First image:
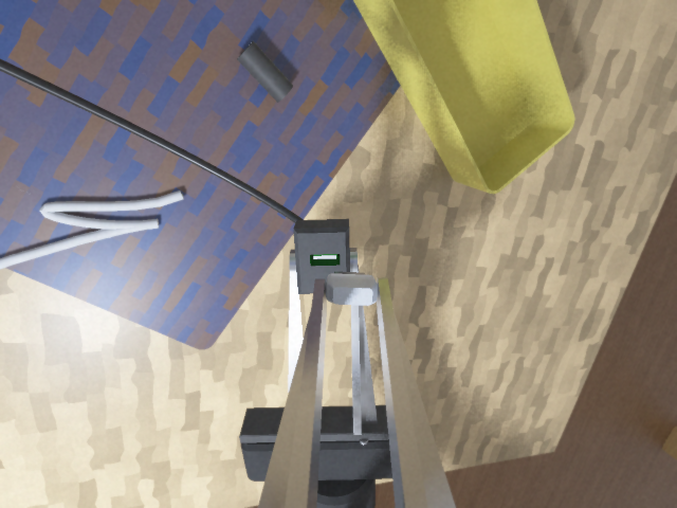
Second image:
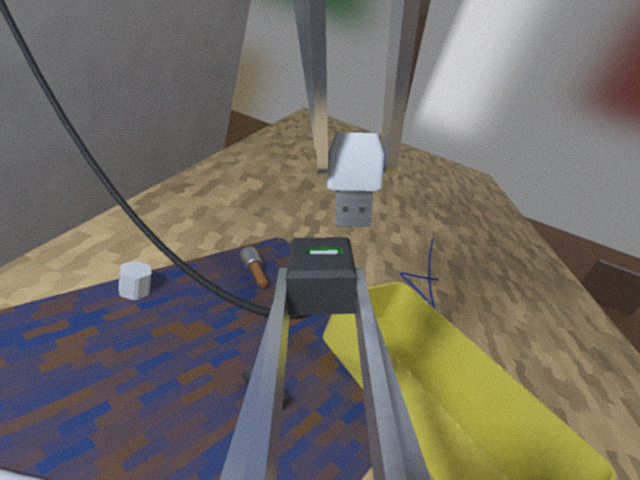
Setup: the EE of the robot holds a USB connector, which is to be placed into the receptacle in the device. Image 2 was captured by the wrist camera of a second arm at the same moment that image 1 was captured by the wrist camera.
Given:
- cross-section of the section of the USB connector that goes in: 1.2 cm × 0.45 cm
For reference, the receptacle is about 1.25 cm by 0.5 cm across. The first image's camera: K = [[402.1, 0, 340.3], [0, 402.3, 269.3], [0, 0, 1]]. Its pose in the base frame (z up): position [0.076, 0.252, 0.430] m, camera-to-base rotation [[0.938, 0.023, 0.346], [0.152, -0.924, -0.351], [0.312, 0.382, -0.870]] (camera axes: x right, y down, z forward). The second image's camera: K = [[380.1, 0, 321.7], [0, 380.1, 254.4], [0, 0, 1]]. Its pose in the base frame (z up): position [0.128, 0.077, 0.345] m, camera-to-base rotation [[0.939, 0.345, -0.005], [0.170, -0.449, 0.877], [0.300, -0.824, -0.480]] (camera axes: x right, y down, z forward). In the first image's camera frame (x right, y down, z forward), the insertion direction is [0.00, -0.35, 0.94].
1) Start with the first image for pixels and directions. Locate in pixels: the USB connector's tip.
[349, 277]
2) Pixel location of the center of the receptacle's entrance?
[325, 259]
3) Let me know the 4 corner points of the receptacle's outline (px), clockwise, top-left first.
[309, 254], [339, 253], [340, 265], [310, 266]
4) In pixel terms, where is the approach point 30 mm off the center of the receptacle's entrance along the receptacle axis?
[321, 288]
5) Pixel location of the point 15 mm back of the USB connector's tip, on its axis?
[350, 286]
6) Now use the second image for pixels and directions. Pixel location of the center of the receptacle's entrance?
[323, 250]
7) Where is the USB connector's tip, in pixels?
[353, 225]
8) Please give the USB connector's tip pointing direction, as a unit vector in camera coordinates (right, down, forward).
[-0.01, 0.96, 0.30]
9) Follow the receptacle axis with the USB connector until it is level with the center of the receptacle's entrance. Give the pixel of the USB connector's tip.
[352, 254]
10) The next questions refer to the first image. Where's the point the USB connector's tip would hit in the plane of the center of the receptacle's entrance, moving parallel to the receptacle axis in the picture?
[348, 267]
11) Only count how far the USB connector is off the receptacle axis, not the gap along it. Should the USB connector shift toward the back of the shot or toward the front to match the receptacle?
Toward the front
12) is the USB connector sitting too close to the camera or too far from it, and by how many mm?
too far from the camera, 3.0 mm
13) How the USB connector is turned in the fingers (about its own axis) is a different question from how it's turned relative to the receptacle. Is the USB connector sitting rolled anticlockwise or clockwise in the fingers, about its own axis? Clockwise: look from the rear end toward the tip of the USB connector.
Clockwise
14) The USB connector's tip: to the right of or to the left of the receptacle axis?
Right
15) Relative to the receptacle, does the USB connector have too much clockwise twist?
Yes.
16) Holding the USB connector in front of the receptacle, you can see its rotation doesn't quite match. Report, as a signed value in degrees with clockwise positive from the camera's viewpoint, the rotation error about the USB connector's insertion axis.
+4 degrees
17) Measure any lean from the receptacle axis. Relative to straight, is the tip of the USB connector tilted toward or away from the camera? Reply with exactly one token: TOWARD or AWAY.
AWAY
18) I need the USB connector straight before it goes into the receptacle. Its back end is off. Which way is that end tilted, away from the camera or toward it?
Toward the camera.
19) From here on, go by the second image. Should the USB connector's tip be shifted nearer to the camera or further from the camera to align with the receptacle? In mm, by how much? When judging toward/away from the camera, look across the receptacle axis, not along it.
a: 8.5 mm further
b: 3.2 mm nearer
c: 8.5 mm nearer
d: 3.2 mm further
d
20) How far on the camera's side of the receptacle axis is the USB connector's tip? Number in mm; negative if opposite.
+3.2
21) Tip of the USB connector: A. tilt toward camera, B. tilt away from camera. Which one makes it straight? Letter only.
B
